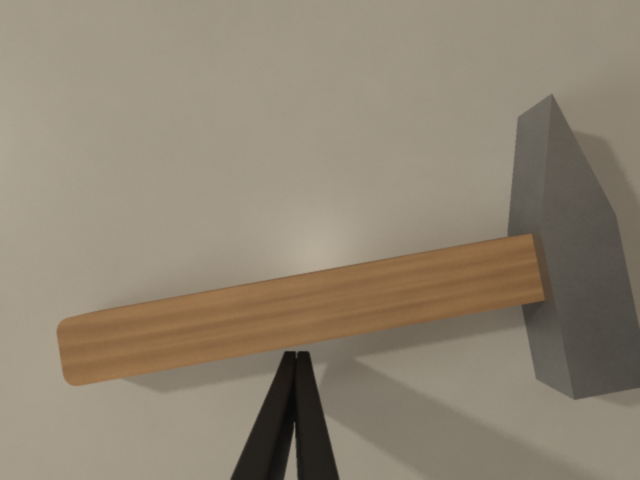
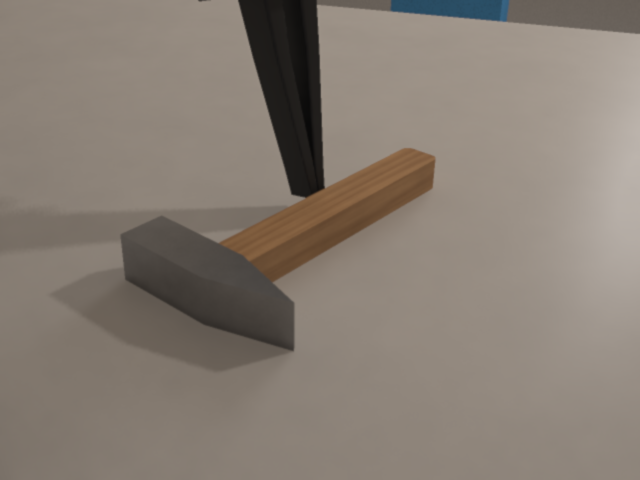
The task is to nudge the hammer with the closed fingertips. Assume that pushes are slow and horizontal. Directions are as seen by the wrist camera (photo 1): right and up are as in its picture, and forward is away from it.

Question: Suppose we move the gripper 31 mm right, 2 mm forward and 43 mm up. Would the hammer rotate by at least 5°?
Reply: Yes.
